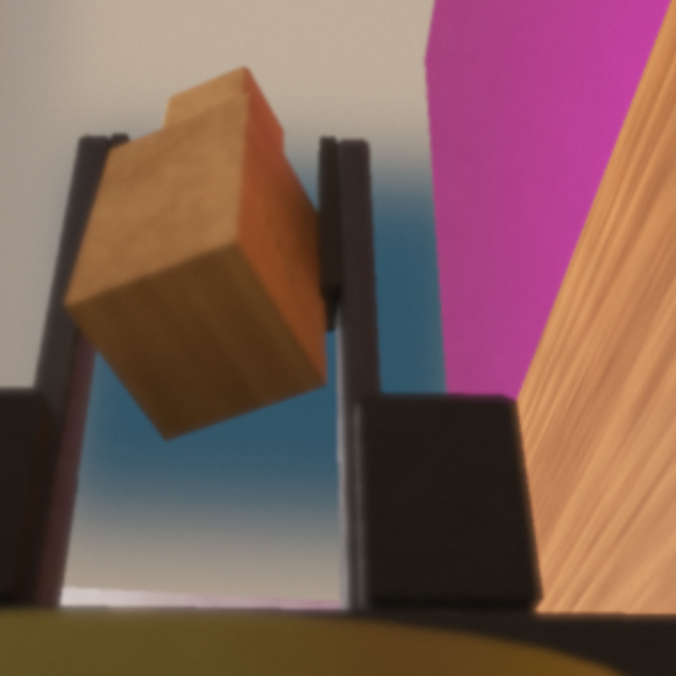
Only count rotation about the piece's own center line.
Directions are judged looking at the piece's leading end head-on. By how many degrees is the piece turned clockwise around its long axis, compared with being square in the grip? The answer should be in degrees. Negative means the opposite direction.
26
